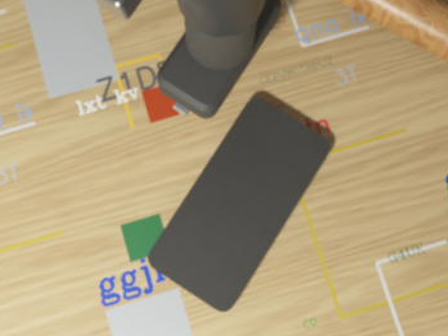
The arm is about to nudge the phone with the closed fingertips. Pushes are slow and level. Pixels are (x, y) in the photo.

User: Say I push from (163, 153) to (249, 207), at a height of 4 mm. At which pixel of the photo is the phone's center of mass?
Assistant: (240, 202)

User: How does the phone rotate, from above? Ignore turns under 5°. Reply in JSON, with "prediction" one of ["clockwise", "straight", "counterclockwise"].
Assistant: {"prediction": "straight"}
